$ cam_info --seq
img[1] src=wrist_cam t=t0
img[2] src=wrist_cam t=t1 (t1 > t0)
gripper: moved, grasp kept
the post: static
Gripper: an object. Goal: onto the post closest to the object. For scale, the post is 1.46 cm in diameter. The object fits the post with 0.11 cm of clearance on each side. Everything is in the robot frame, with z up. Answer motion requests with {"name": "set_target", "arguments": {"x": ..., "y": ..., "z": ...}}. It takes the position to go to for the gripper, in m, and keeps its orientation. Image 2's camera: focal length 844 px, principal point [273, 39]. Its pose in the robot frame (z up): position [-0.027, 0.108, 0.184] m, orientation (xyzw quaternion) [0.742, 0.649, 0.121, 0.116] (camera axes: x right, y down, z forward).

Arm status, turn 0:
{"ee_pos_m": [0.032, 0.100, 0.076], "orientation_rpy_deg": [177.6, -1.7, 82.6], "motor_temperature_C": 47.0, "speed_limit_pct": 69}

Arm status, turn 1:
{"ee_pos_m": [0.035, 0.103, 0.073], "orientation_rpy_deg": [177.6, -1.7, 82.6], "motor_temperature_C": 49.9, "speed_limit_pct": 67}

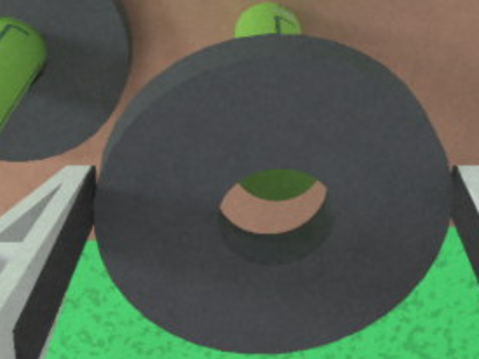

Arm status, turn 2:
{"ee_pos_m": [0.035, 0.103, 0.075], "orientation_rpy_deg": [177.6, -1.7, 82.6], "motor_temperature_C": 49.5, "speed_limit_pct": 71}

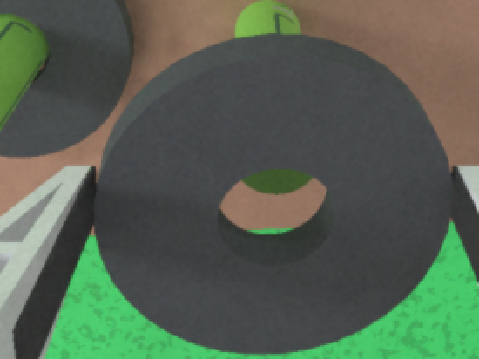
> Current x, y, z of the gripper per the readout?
[0.035, 0.103, 0.075]
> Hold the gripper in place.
{"name": "set_target", "arguments": {"x": 0.035, "y": 0.103, "z": 0.075}}
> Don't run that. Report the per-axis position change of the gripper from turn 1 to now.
[0.000, 0.000, 0.002]
